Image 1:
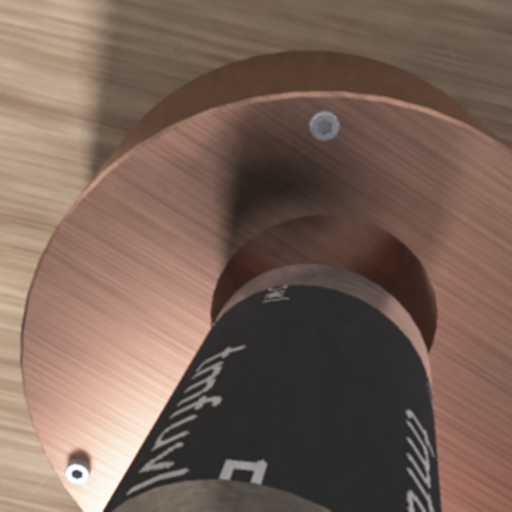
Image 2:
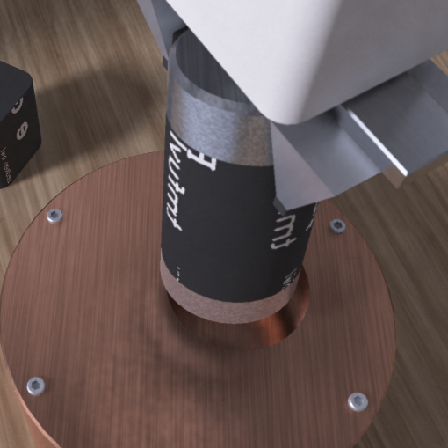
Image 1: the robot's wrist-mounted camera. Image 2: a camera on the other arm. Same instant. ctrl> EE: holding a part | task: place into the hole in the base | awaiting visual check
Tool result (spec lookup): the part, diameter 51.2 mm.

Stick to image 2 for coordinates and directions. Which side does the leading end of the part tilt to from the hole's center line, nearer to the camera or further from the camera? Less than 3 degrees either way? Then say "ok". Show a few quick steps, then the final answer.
If it were straight, the part would be seen about 30° from end-on
It's seen about 41° from end-on
Its rear end leans 41 - 30 = 11° further from the camera, so its leading end points nearer to the camera
Answer: nearer

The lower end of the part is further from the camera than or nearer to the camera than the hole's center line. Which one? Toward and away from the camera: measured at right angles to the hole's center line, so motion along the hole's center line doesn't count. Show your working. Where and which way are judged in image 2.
Image 2: leading end at (227, 272), hole at (237, 284)
Image 1: leading end at (317, 364), hole at (323, 319)
Let g be the gap along the axis, d the offset away from image 2's camera, and s the offset to the right in image 2
s ≈ -4.8 mm
In image 2 it looks 3.3 mm out along the axis: 0.5 g + 0.87 d + 0.01 s = 3.3
In image 1 it looks 9.8 mm out along the axis: 0.52 g - 0.71 d - 0.47 s = 9.8
Solving: g = 11.1 mm, d = -2.5 mm
Answer: nearer

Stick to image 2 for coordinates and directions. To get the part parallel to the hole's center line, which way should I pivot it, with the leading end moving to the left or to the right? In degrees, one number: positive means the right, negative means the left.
-4
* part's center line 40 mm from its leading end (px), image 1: (289, 478)
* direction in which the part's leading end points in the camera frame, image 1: [0.22, -0.19, 0.96]
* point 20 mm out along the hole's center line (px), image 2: (245, 258)
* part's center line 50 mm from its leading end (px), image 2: (242, 172)
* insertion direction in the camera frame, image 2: [0.02, 0.48, 0.88]
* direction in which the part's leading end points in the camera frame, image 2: [0.04, 0.65, 0.76]
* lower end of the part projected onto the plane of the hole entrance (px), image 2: (223, 286)
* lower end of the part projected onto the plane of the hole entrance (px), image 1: (314, 337)

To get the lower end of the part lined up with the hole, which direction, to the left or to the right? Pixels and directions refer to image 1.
right

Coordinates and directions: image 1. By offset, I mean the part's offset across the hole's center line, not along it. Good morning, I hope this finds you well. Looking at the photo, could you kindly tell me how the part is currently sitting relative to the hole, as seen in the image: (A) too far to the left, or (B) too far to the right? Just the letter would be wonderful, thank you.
A

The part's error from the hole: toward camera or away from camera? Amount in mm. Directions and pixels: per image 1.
Away from camera, 4.8 mm.

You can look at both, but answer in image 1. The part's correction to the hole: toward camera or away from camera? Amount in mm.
Toward camera, 4.8 mm.

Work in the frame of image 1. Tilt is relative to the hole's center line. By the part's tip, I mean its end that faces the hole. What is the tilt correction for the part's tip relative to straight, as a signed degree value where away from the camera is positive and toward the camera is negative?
-6°

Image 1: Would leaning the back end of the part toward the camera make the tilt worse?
Yes
